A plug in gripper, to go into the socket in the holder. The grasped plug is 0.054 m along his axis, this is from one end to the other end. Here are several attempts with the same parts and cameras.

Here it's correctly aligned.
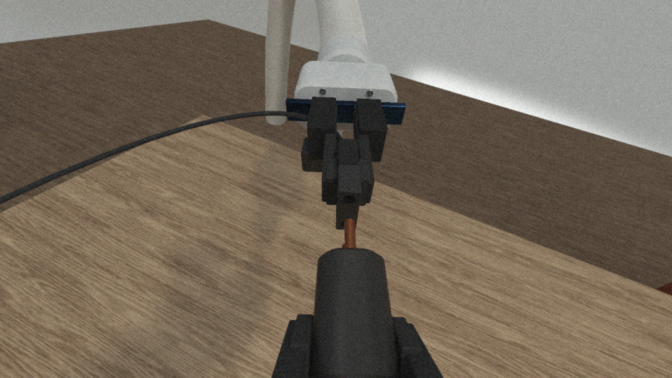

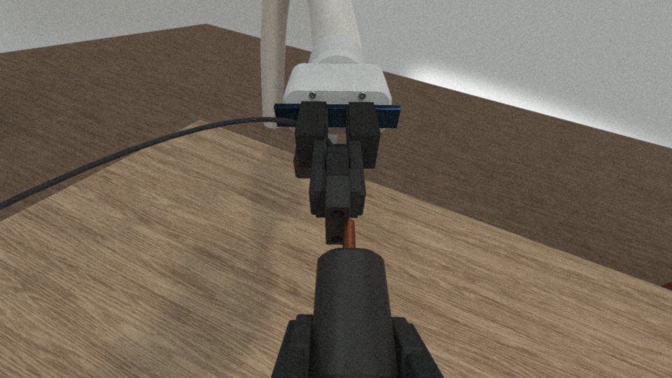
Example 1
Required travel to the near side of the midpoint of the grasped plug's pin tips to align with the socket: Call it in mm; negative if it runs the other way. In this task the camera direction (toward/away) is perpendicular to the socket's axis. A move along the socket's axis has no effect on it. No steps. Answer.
+2.8

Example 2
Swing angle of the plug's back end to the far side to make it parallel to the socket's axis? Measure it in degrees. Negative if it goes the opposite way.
0
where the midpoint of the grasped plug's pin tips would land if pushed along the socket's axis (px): [348, 231]

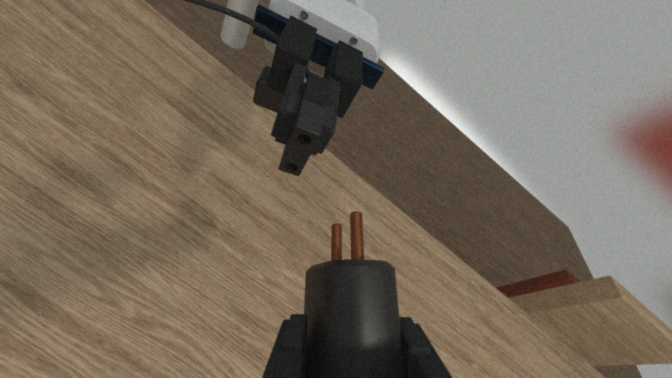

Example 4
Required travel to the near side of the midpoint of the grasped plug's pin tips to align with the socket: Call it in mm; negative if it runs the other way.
+5.4

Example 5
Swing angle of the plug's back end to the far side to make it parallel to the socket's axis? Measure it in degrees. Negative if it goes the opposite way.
-14
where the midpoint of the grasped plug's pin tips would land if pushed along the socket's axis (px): [348, 170]

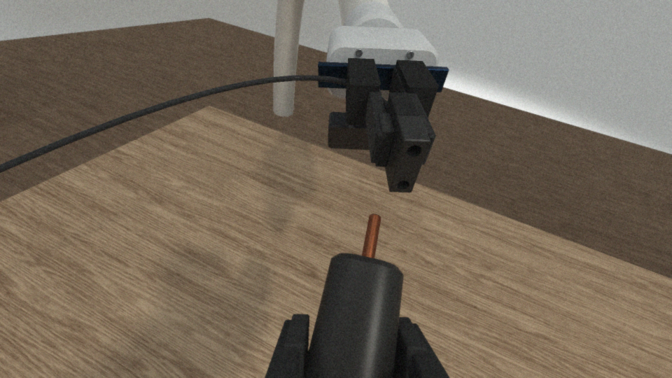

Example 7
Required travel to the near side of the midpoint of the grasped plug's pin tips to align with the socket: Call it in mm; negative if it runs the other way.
+7.7

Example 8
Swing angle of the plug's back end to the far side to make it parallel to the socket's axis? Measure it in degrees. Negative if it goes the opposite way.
-13
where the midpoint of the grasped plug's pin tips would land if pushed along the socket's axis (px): [370, 188]

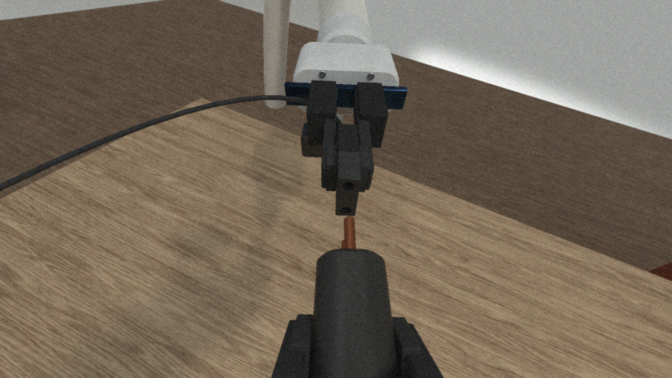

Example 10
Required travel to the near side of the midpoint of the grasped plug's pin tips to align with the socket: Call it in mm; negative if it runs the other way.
+0.1

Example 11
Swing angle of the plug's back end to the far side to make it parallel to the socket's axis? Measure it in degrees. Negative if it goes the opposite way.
0
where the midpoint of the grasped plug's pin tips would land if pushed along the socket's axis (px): [347, 199]

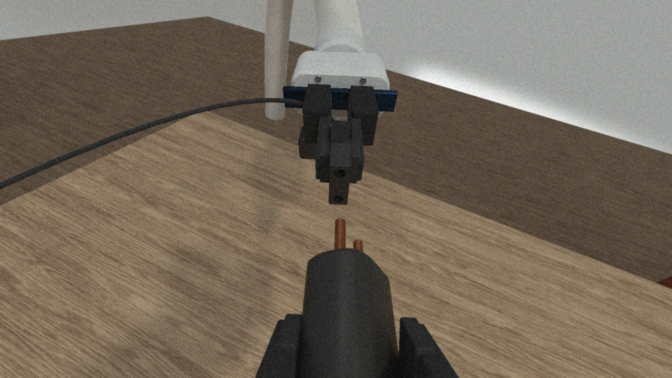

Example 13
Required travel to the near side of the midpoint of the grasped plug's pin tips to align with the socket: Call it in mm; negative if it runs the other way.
+0.2

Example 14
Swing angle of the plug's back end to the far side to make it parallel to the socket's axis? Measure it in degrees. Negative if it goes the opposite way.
-2
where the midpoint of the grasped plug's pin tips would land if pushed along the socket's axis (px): [348, 187]

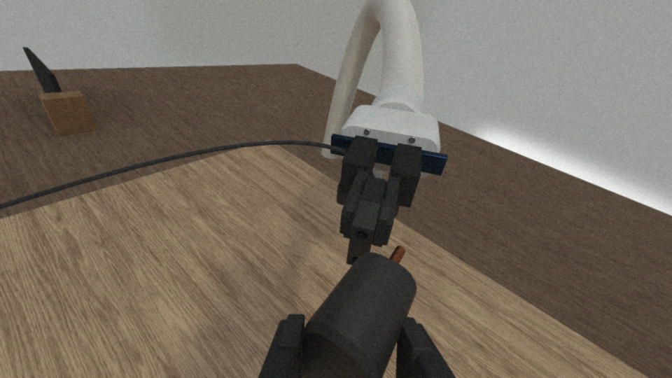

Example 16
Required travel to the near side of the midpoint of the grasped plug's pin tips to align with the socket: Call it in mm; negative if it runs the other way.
+2.1

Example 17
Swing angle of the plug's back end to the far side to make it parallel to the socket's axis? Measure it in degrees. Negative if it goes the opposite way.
+9
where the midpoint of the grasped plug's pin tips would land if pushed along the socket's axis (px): [396, 261]
